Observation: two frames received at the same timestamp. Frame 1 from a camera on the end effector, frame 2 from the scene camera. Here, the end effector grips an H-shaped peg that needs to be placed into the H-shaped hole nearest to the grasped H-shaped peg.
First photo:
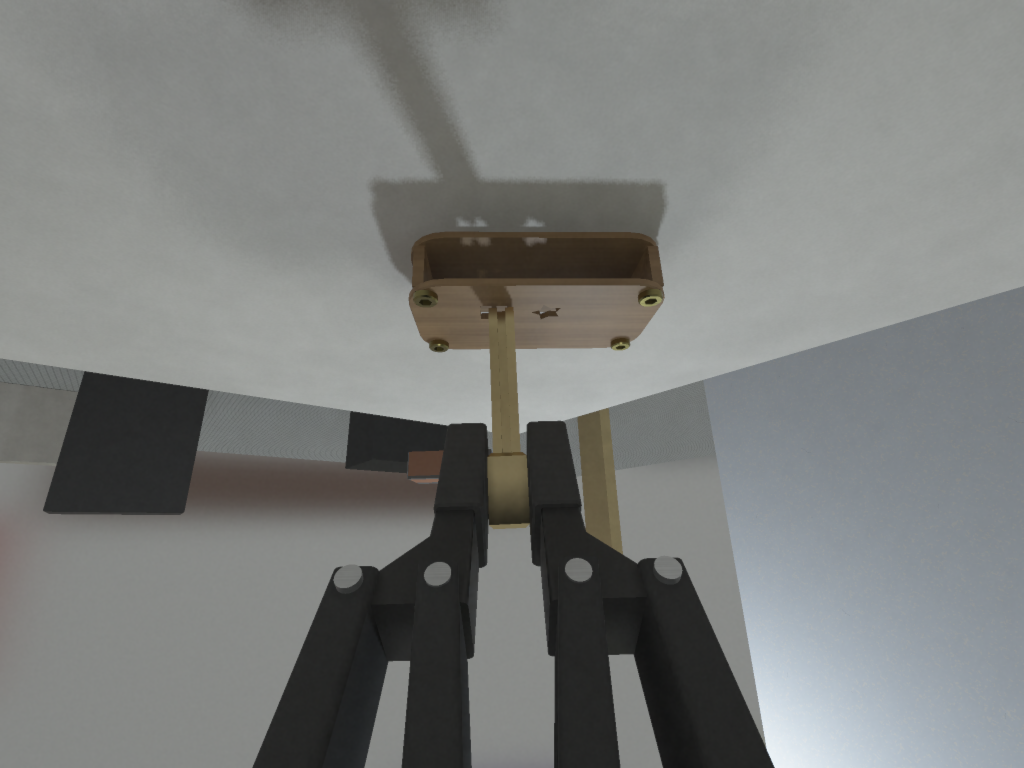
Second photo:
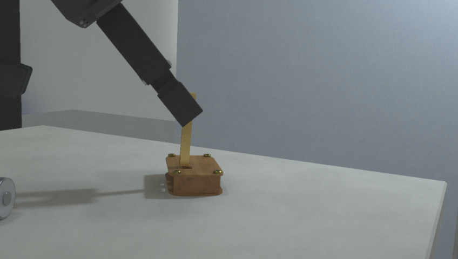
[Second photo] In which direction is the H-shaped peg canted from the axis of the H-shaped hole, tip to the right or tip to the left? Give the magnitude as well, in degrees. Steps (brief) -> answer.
Tip at (183, 165)
50 mm back along its center line: (188, 103)
If it were straight, that would be at (185, 103)
The difference has a component of 2.6 px to the right
At about 1.27 px/mm, that's 2.6 / 1.27 = 2.0 mm
Its back end leans asin(2.0 / 50) = 2° that way, so its tip points to the left
Answer: Left, 2°
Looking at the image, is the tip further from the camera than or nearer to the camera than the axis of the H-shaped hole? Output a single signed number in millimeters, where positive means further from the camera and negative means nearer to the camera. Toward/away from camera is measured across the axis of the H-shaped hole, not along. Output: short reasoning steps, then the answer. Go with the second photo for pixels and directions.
The second photo: tip at (183, 165), H-shaped hole at (187, 167)
The first photo: tip at (501, 313), H-shaped hole at (493, 312)
Let g be the gap along the axis, d the offset away from the second photo's camera, and s the offset to the right in the second photo
s ≈ -2.6 mm
In the second photo it looks 1.8 mm out along the axis: 0.97 g + 0.23 d = 1.8
In the first photo it looks 2.1 mm across the axis (right is positive): 1.0 d - 0.1 s = 2.1
Solving: g = 1.4 mm, d = 1.8 mm
Answer: +1.8
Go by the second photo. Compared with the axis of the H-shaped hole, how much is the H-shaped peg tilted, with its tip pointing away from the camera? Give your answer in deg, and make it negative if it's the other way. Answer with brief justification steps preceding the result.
If it were straight, the H-shaped peg would be seen about 77° from end-on
It's seen about 78° from end-on
Its back end leans 78 - 77 = 1° further from the camera, so its tip points nearer to the camera
Answer: -1
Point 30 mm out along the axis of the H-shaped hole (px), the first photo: (495, 411)
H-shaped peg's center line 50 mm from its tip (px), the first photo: (508, 492)
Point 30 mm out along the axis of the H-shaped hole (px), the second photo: (188, 130)
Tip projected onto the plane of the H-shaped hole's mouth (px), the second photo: (183, 167)
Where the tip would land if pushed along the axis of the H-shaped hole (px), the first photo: (501, 308)
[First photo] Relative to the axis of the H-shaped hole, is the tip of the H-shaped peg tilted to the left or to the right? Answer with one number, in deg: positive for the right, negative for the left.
-1
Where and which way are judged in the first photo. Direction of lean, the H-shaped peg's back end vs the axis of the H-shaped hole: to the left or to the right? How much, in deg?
Right, 1°
